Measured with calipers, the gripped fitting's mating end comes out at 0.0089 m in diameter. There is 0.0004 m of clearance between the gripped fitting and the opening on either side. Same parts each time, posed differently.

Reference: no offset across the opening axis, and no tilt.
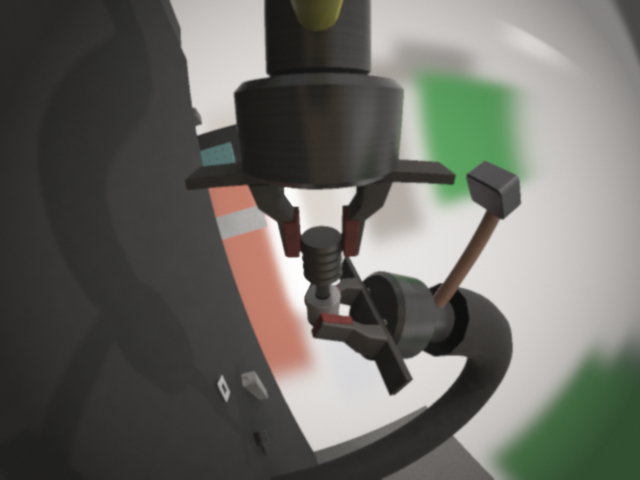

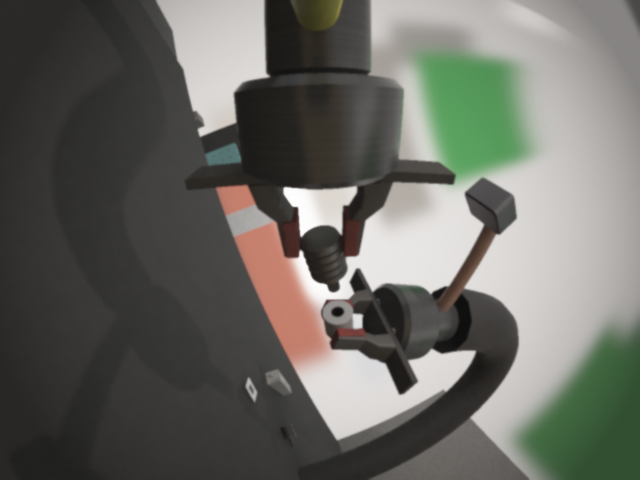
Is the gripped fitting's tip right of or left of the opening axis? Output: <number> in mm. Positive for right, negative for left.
-0.8

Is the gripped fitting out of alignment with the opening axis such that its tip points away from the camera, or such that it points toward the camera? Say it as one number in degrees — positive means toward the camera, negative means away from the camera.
-3
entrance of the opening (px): [337, 311]
